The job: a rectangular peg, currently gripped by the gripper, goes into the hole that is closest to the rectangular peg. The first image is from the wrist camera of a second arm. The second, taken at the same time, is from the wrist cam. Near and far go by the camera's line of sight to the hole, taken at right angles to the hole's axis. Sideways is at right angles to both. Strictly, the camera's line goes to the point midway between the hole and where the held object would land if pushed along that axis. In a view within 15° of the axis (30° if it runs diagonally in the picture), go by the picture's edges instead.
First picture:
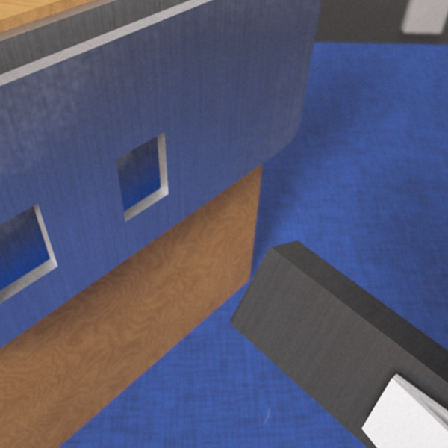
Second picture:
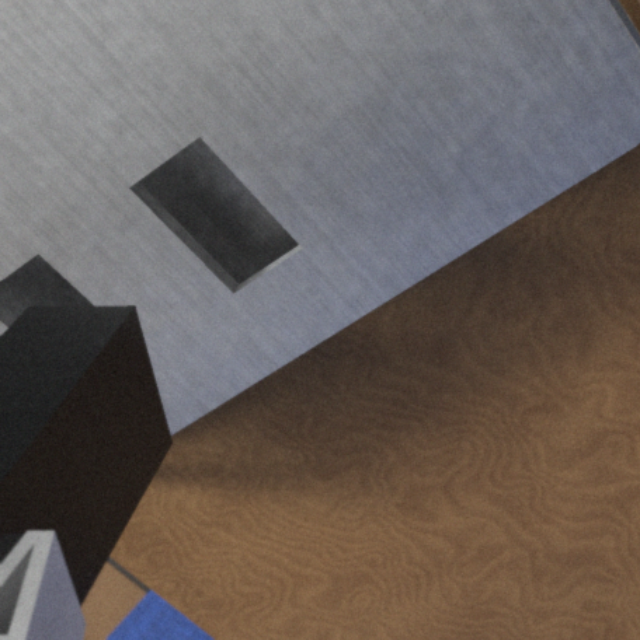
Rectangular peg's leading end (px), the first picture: (263, 279)
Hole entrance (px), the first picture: (144, 178)
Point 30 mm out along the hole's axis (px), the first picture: (217, 237)
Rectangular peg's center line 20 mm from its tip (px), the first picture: (328, 333)
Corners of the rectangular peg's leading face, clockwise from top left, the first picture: (269, 247), (294, 241), (257, 308), (230, 319)
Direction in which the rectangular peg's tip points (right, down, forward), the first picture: [-0.73, -0.50, 0.48]
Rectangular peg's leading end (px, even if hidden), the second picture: (105, 375)
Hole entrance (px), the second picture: (217, 218)
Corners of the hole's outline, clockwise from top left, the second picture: (129, 188), (199, 136), (302, 248), (233, 293)
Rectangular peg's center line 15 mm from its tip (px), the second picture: (54, 446)
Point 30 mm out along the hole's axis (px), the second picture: (154, 305)
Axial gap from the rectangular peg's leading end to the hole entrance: 47 mm
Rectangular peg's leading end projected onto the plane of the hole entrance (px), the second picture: (215, 223)
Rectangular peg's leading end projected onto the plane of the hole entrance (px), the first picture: (141, 180)
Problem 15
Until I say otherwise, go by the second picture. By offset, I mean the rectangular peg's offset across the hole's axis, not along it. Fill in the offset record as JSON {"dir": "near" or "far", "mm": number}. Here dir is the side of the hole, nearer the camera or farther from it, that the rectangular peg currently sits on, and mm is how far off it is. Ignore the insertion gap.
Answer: {"dir": "far", "mm": 1}
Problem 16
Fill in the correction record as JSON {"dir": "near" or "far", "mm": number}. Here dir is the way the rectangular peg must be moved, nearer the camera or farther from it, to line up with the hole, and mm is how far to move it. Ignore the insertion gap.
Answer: {"dir": "near", "mm": 1}
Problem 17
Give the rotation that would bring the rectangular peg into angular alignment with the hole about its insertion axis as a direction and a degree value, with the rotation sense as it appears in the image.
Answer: anticlockwise 33 deg
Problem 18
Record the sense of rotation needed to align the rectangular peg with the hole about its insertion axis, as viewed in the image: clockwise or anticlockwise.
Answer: anticlockwise
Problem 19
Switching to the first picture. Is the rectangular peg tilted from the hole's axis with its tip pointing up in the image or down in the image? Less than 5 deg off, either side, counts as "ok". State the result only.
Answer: ok
